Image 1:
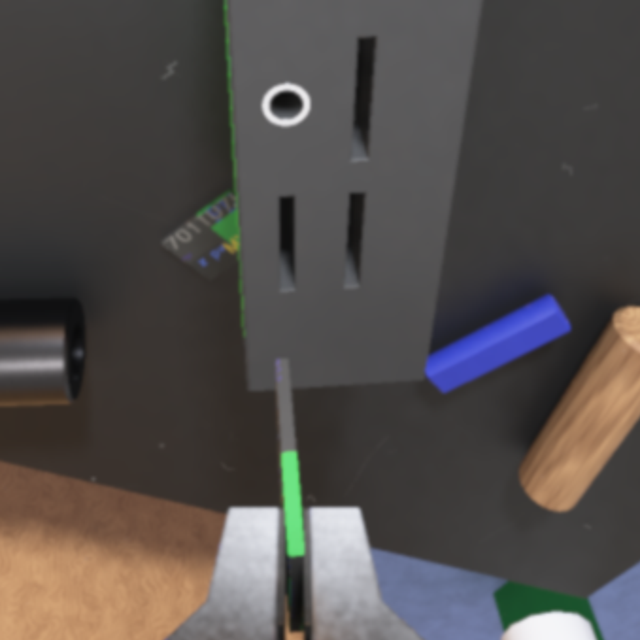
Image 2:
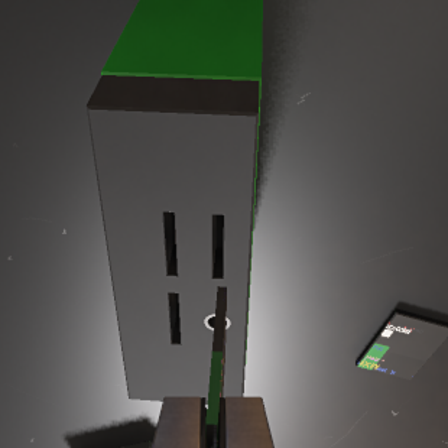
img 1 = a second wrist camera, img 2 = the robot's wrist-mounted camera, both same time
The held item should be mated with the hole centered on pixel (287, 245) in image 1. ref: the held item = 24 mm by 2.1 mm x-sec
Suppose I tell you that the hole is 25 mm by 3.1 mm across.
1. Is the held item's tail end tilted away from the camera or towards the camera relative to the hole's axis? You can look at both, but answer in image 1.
away
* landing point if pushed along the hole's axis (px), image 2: (229, 228)
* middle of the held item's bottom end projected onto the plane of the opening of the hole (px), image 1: (272, 275)
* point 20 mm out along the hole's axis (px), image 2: (212, 303)
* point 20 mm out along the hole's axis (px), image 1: (295, 318)
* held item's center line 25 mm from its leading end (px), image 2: (214, 424)
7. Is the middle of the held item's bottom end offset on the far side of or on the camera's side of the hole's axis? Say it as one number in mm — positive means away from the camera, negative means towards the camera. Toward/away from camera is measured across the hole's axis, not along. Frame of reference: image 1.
7.6
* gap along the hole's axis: 32.0 mm
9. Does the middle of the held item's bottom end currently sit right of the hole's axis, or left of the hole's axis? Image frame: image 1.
left
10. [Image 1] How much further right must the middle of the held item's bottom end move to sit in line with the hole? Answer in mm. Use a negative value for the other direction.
3.6
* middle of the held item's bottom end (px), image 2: (221, 322)
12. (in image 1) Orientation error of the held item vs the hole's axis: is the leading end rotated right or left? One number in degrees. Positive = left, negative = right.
-1
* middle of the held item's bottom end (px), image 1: (282, 402)
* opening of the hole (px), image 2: (217, 248)
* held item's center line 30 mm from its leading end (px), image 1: (295, 581)
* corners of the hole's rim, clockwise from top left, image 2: (212, 215), (223, 215), (222, 278), (212, 277)
